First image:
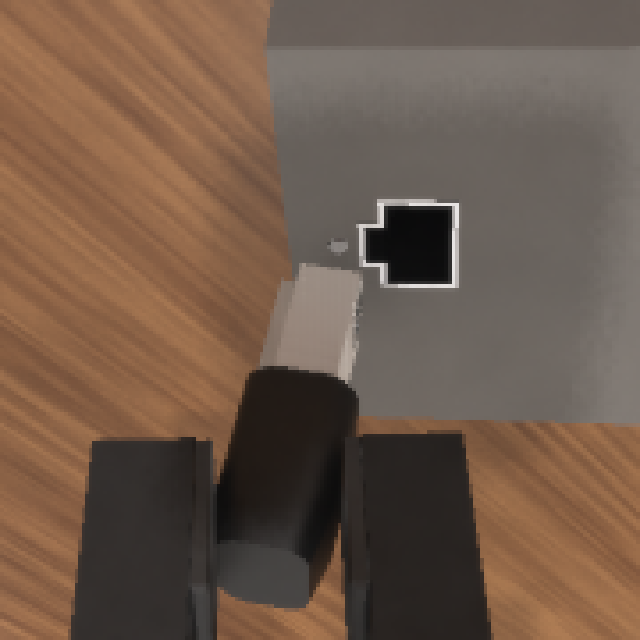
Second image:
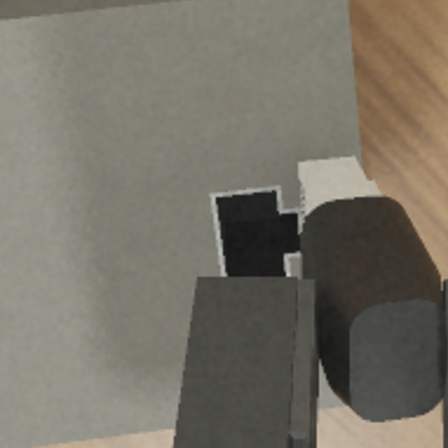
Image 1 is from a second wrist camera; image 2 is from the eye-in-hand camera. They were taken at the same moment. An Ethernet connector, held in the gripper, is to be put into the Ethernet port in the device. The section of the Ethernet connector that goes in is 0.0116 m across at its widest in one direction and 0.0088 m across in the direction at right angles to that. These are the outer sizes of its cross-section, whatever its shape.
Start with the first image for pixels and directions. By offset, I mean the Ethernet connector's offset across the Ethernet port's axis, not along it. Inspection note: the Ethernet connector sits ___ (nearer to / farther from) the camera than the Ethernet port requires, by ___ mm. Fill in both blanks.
Farther from, 6 mm

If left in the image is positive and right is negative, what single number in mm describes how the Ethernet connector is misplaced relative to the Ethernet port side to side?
+9 mm

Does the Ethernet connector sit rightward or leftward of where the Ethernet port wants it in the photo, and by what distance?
Leftward, 9 mm

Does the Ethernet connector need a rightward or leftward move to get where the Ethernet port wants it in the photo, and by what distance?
Rightward, 9 mm

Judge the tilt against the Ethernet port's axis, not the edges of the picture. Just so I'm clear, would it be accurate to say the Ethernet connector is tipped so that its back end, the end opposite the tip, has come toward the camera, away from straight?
No

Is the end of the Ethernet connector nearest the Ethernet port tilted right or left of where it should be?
right

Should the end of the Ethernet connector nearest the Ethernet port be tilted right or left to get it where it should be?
left

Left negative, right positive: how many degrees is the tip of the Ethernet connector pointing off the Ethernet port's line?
6°

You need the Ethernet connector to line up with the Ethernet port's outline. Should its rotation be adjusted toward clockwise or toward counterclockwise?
It should be adjusted toward counterclockwise.

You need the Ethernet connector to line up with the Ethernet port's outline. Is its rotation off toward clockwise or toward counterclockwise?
It's off toward clockwise.

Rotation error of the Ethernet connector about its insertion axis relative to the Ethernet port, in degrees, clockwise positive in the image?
+4
